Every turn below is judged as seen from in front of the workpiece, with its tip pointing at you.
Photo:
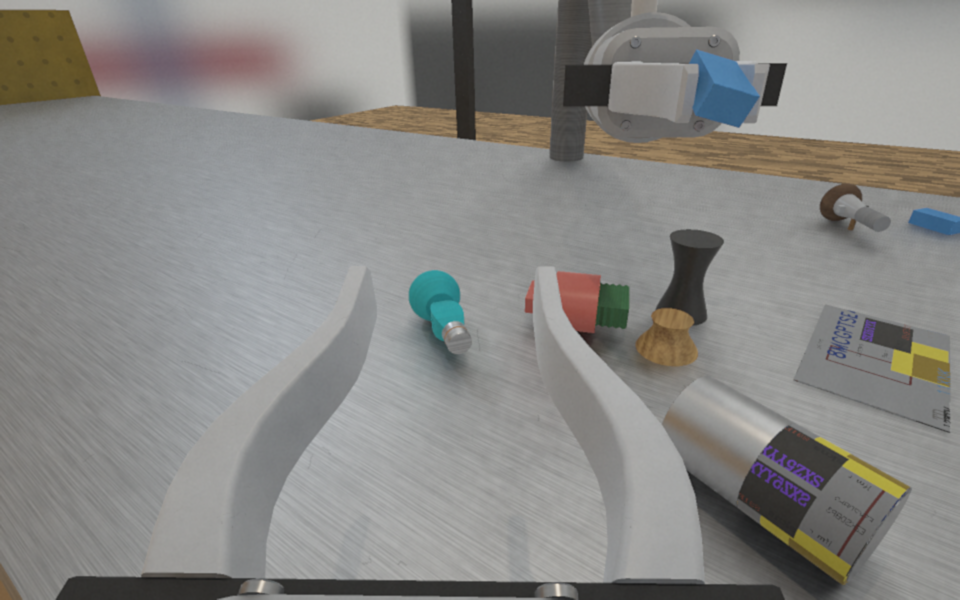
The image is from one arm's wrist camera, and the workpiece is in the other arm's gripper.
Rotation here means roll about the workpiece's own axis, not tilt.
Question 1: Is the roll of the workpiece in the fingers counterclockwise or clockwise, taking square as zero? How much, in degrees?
clockwise, 16°
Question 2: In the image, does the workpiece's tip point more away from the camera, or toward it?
toward
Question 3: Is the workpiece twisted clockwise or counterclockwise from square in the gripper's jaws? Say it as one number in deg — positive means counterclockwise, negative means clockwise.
-16
